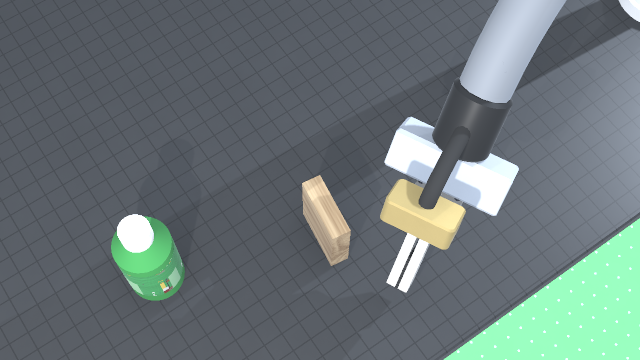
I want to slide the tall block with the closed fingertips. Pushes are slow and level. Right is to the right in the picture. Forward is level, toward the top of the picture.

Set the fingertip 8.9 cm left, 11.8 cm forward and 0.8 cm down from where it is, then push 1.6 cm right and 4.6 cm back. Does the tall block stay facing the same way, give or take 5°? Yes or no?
Yes

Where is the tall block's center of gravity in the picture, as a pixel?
[325, 221]
